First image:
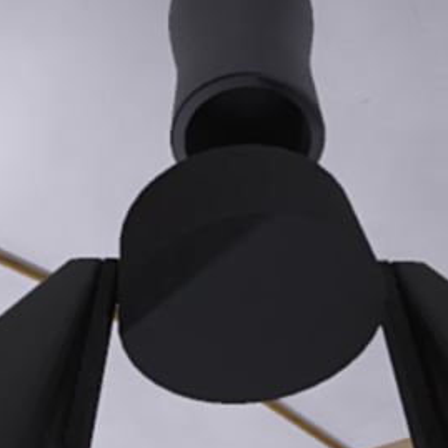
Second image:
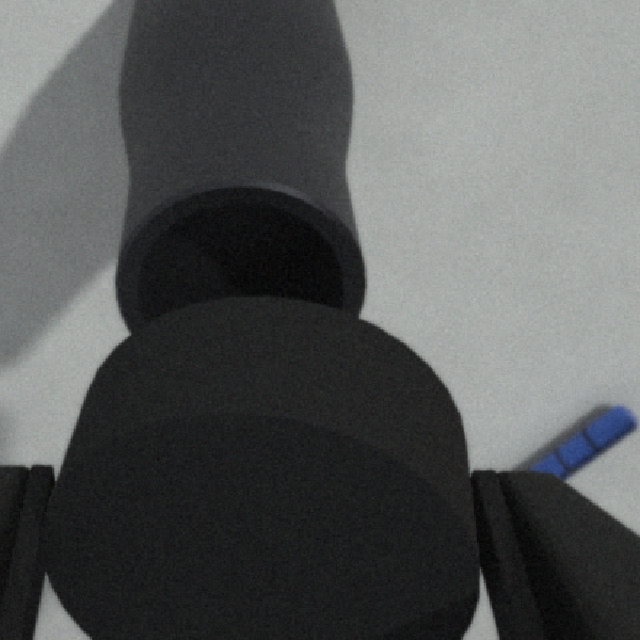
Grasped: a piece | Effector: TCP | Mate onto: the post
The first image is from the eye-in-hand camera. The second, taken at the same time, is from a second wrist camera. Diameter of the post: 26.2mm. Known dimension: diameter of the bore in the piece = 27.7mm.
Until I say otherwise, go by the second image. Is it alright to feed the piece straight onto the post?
Not yet. Swing the piece's rear end 7 deg right, pivoting on its leading end. Move the piece 2.1 mm left. Then guide it straight on.
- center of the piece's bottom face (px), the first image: x=237, y=243
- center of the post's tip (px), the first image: x=247, y=142
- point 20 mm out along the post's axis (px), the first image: x=252, y=221
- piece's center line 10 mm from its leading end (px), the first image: x=248, y=297
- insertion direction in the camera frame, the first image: [0.04, -0.55, 0.83]
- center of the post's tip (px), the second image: x=240, y=293
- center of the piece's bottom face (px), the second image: x=269, y=450
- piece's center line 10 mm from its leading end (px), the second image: x=258, y=541
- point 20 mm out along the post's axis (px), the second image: x=243, y=421
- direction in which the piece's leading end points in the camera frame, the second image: [0.15, -0.56, 0.81]
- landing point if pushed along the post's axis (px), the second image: x=260, y=289
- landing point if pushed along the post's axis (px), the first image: x=234, y=144
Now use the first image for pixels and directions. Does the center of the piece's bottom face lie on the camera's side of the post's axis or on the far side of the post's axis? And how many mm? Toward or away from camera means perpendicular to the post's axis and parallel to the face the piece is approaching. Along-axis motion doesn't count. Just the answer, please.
far side, 0.3 mm
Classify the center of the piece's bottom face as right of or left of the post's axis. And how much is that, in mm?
left, 2.1 mm
